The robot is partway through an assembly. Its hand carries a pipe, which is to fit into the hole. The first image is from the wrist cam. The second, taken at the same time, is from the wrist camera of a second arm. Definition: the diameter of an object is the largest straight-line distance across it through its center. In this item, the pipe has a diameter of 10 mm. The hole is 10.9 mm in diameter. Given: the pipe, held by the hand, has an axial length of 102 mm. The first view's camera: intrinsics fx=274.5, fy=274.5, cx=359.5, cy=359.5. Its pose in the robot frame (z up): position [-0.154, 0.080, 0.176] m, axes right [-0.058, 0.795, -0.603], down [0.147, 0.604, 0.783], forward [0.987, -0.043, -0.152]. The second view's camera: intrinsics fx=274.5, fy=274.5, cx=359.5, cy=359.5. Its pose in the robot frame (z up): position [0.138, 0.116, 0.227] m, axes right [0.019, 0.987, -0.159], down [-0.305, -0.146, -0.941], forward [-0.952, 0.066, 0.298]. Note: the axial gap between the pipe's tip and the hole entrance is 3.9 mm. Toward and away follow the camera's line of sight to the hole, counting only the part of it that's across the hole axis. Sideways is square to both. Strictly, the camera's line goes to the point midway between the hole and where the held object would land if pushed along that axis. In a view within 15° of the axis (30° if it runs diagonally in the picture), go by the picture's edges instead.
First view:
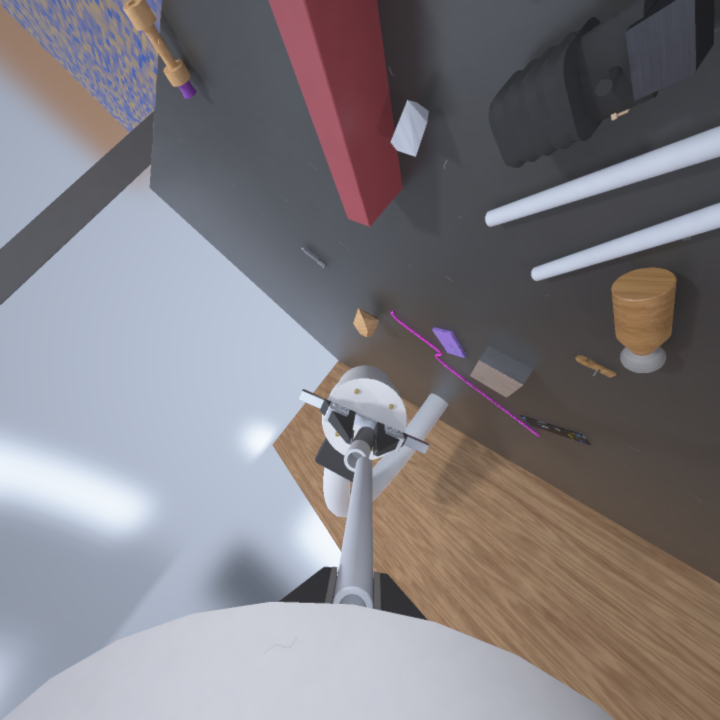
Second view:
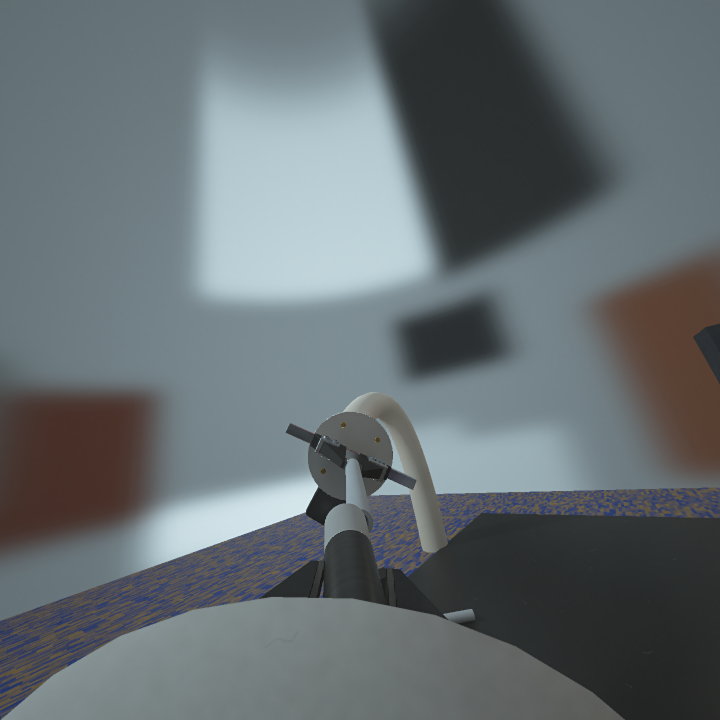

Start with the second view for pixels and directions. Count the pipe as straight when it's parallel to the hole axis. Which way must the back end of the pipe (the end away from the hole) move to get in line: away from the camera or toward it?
Toward it
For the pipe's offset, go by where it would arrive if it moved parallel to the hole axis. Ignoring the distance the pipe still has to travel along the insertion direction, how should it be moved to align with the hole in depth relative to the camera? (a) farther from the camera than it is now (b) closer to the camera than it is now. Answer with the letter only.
b
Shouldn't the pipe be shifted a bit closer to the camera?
Yes
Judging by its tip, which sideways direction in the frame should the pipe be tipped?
Right
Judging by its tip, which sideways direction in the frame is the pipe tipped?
Left
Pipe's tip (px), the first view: (364, 464)
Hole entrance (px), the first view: (355, 460)
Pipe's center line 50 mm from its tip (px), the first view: (360, 504)
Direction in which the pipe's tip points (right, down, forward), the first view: [0.04, 0.04, 1.00]
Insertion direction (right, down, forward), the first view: [0.17, -0.07, 0.98]
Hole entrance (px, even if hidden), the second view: (345, 524)
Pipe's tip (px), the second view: (359, 523)
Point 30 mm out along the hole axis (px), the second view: (341, 486)
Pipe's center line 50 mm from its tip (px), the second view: (354, 485)
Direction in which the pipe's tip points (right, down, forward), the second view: [0.06, -0.16, -0.99]
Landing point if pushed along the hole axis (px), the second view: (361, 529)
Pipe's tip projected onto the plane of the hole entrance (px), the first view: (365, 462)
